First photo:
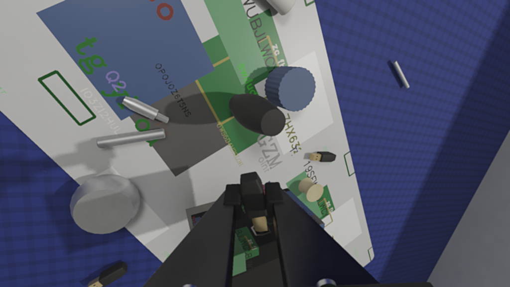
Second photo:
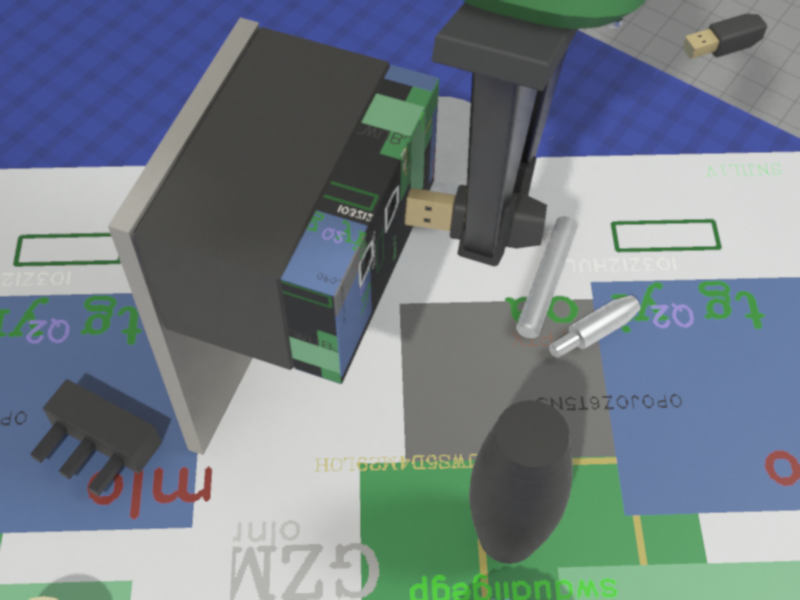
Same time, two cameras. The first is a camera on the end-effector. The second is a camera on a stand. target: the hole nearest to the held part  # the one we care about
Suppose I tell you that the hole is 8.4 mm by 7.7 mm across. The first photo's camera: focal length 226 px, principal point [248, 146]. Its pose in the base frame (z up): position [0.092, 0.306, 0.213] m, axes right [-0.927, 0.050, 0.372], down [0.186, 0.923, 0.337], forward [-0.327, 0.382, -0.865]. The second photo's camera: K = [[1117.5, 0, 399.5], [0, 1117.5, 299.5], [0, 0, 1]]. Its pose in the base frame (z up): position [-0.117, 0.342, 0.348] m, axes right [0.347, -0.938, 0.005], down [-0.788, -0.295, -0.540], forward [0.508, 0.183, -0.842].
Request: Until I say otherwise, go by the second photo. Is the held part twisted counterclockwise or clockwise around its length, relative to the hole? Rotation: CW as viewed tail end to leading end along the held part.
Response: Clockwise
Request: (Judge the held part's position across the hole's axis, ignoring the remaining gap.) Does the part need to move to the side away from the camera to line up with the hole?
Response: Yes
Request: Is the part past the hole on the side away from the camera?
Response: No
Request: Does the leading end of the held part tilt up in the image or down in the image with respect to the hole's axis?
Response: Down
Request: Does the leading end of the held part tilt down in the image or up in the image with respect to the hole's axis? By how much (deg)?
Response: Down, 8 degrees
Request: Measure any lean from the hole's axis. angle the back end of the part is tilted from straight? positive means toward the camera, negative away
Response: -6°
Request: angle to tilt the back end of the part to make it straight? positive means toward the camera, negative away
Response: +6°
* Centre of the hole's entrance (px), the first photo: [260, 229]
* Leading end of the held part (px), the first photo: [260, 226]
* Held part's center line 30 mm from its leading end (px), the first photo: [250, 185]
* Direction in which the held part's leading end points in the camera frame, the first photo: [0.21, 0.88, 0.43]
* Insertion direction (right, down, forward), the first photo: [0.05, 0.92, 0.38]
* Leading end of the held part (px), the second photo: [408, 204]
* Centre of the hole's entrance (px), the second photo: [391, 207]
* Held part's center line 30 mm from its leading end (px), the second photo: [522, 221]
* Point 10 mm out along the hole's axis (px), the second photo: [427, 218]
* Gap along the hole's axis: 4.3 mm
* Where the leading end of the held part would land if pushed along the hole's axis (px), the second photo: [392, 199]
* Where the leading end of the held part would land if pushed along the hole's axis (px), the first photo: [261, 232]
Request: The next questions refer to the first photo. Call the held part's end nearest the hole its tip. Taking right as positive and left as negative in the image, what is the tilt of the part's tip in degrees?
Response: 9°
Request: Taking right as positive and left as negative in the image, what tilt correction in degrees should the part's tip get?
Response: -9°
